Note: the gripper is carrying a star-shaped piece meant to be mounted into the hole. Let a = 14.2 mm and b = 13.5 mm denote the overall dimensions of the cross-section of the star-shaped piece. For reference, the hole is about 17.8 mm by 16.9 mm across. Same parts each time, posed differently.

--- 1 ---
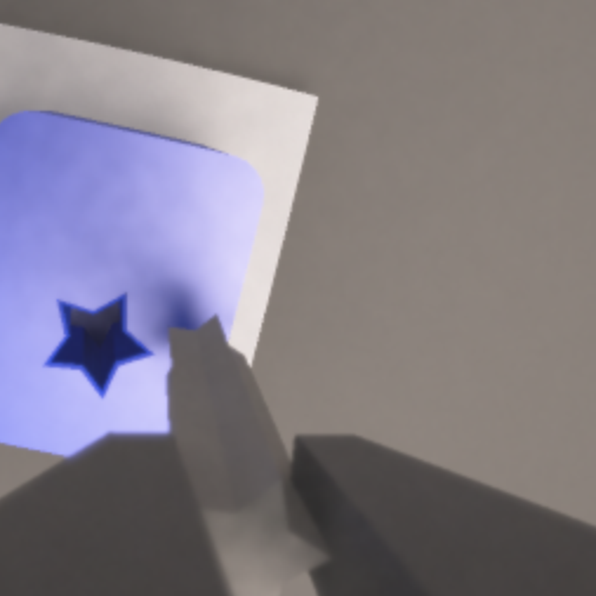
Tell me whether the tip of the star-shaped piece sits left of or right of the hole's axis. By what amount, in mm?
right, 18 mm

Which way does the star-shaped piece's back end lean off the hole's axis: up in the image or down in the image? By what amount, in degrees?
up, 3°

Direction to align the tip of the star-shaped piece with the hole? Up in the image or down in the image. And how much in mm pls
0 mm
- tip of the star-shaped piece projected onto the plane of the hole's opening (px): (196, 340)

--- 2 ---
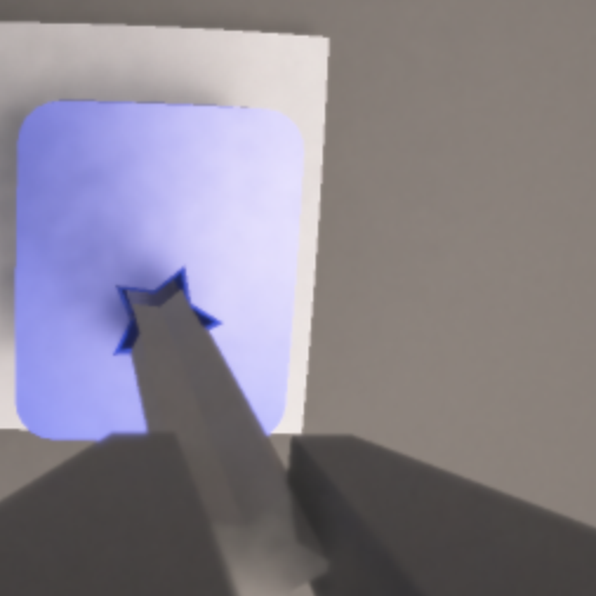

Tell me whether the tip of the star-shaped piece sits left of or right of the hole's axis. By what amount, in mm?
0 mm

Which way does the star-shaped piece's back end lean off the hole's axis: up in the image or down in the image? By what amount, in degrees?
0°

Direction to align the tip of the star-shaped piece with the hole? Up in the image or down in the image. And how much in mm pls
0 mm
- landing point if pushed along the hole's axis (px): (163, 321)

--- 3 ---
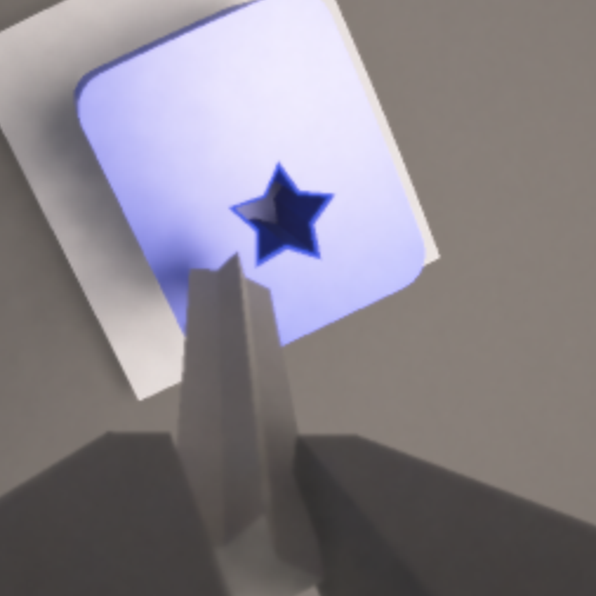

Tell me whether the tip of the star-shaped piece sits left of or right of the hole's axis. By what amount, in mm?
left, 13 mm

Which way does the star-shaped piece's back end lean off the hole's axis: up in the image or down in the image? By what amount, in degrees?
down, 3°

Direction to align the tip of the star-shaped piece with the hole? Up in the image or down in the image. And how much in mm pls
up, 10 mm
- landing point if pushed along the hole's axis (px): (213, 272)

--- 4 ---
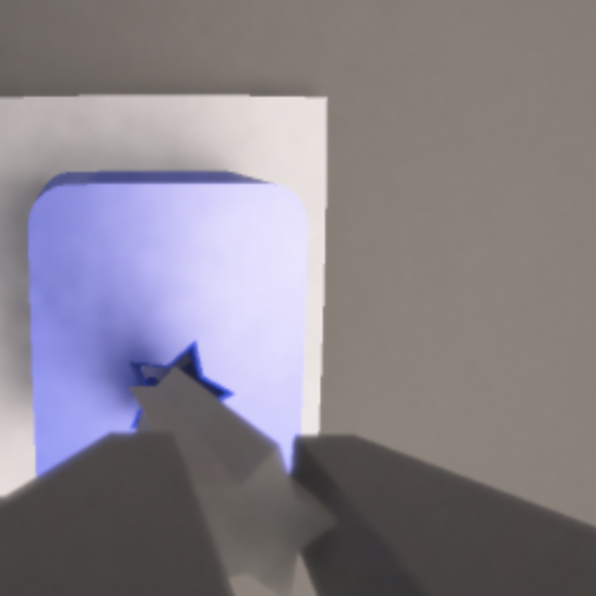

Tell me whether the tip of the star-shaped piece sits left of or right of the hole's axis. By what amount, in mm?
left, 3 mm

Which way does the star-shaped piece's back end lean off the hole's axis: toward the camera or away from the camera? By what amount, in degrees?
toward, 9°
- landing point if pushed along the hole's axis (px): (161, 395)

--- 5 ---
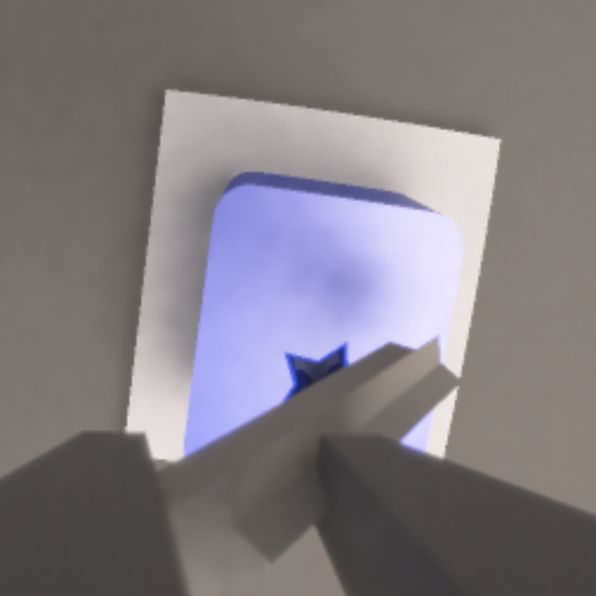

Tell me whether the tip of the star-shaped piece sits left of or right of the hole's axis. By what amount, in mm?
right, 15 mm

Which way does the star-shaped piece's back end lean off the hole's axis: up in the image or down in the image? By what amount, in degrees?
up, 3°

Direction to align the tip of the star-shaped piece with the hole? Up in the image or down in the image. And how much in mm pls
down, 11 mm
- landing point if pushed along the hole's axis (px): (397, 335)

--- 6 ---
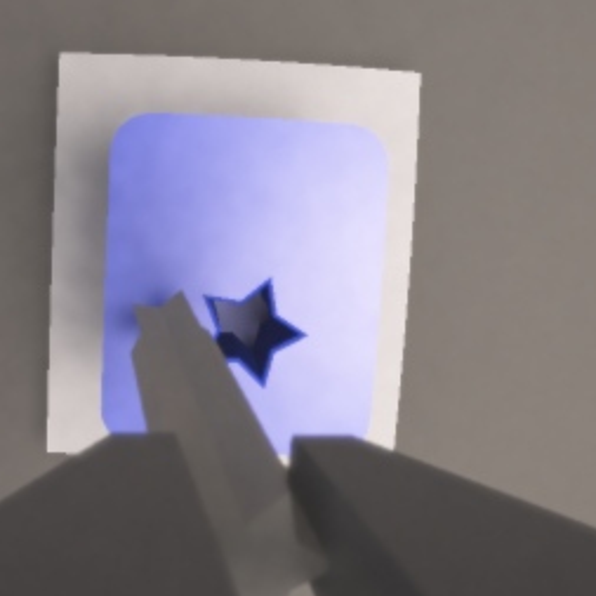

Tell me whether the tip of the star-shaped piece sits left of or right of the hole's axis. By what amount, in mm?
left, 15 mm

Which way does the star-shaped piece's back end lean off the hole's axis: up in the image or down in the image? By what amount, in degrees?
down, 5°

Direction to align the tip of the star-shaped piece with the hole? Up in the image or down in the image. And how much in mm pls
down, 1 mm
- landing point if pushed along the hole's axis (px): (167, 323)
